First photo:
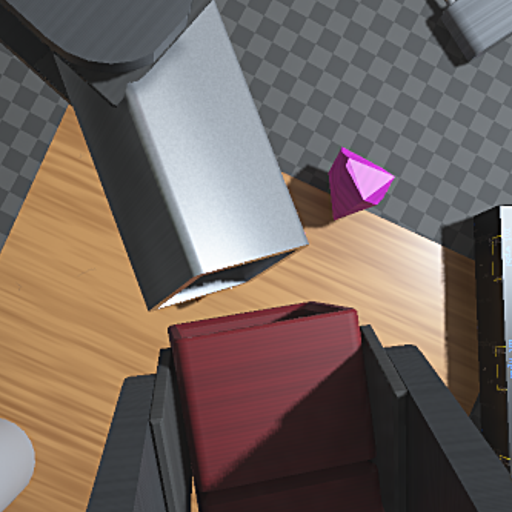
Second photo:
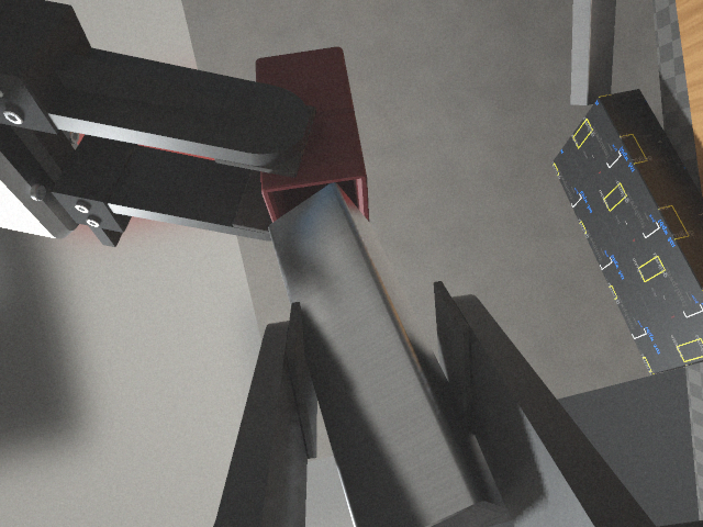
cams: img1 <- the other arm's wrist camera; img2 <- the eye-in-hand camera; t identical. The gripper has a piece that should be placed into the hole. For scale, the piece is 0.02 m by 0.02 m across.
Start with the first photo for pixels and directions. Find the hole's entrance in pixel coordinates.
(252, 317)

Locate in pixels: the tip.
(226, 279)

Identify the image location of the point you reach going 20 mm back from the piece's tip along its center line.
(180, 157)

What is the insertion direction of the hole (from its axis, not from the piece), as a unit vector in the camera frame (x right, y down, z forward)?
[0.16, 0.98, 0.11]

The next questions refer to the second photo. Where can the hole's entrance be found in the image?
(320, 213)

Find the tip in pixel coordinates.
(321, 226)

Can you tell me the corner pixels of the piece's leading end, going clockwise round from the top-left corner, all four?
(265, 227), (334, 180), (372, 226), (310, 266)

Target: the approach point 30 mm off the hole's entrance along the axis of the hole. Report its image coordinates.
(332, 317)

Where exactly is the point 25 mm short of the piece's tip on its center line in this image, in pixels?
(351, 303)

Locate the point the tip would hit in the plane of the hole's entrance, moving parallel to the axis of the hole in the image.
(319, 206)

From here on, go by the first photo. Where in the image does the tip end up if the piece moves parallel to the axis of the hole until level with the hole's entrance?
(233, 321)

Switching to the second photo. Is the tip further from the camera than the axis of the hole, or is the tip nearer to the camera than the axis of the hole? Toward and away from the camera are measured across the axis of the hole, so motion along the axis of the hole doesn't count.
Nearer

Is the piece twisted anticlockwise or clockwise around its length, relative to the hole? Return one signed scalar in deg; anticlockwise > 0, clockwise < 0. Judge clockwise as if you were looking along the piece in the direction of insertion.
23

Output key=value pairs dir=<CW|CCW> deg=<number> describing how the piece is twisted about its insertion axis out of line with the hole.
dir=CCW deg=23

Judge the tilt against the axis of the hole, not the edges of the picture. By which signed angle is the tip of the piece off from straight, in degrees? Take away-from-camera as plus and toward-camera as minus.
+11°

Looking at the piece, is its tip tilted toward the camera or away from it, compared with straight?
away

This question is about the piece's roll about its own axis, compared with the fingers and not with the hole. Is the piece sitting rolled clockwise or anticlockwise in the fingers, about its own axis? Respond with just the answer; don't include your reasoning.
Anticlockwise

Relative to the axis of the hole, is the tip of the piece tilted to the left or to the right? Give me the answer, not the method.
Left

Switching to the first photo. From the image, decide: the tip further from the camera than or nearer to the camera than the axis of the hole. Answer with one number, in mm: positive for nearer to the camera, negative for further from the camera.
0.3

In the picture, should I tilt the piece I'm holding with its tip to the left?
Yes

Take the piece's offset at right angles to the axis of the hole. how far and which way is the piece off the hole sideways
3.0 mm left

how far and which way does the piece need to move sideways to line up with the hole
3.0 mm right
